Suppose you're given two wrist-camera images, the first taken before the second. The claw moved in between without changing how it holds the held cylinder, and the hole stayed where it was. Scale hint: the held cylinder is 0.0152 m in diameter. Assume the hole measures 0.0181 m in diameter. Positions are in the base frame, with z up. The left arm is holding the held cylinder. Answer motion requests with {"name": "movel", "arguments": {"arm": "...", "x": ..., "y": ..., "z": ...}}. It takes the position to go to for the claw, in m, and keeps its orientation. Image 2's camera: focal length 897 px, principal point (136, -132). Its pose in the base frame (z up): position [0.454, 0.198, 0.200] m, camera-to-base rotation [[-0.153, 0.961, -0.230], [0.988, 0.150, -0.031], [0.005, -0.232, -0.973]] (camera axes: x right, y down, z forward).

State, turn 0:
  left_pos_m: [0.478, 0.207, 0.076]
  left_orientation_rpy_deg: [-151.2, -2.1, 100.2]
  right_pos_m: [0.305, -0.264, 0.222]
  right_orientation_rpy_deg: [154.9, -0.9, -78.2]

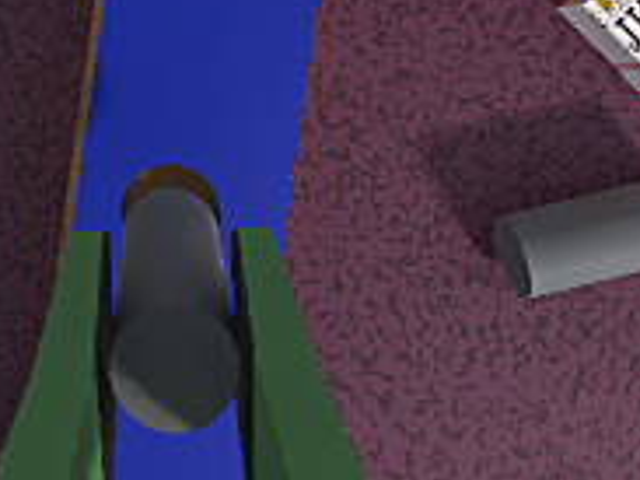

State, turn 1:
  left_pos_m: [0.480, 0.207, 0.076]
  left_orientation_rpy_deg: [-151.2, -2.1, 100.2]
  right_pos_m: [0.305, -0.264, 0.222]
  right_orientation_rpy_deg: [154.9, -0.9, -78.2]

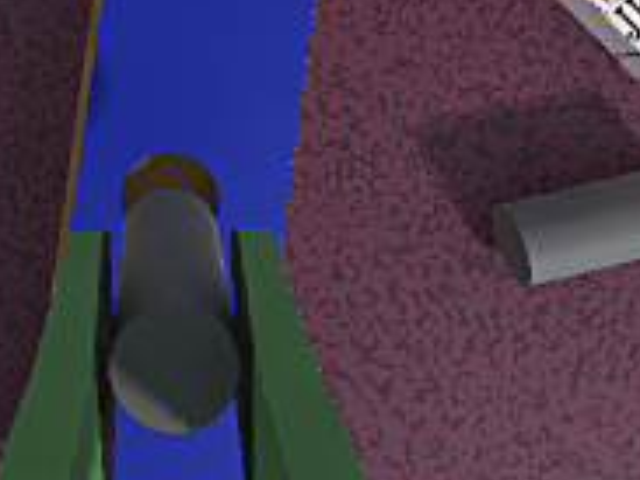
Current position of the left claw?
[0.480, 0.207, 0.076]

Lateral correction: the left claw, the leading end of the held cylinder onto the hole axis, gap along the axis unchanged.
{"name": "movel", "arguments": {"arm": "left", "x": 0.482, "y": 0.207, "z": 0.076}}

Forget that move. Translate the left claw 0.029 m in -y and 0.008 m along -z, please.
{"name": "movel", "arguments": {"arm": "left", "x": 0.480, "y": 0.178, "z": 0.068}}

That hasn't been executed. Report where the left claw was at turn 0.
[0.478, 0.207, 0.076]
